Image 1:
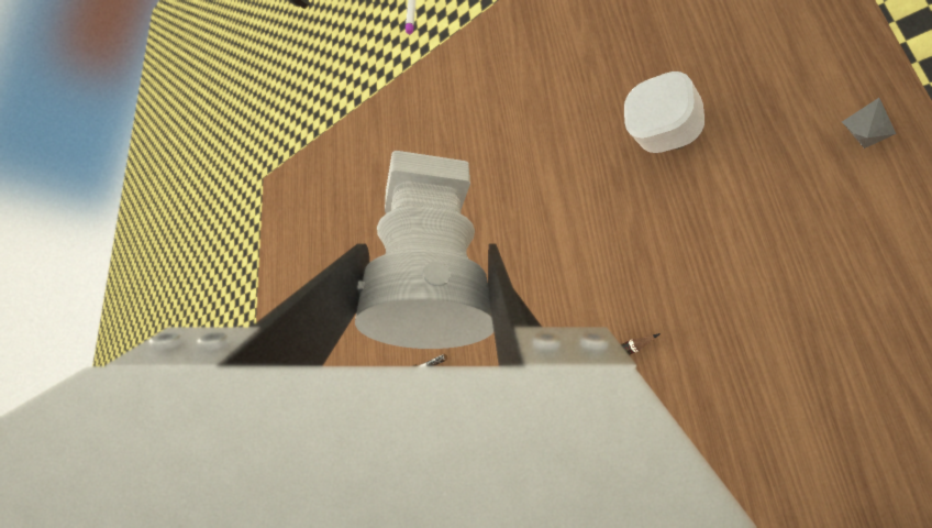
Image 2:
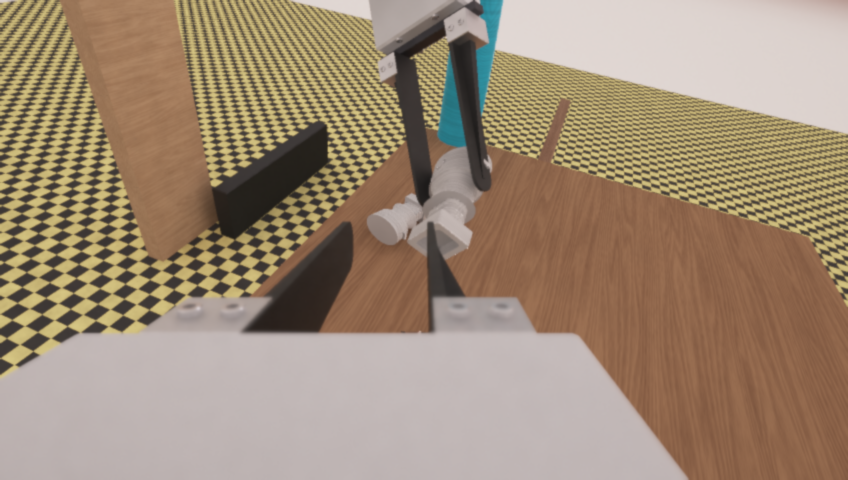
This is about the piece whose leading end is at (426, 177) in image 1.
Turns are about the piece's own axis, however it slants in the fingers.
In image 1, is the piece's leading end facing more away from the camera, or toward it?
Away
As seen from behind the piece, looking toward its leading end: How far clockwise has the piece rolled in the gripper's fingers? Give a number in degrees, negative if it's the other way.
14
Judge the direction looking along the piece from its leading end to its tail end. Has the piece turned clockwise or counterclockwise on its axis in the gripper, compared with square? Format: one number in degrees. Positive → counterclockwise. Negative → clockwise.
14
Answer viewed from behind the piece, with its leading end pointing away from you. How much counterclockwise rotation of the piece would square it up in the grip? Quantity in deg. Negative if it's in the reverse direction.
14
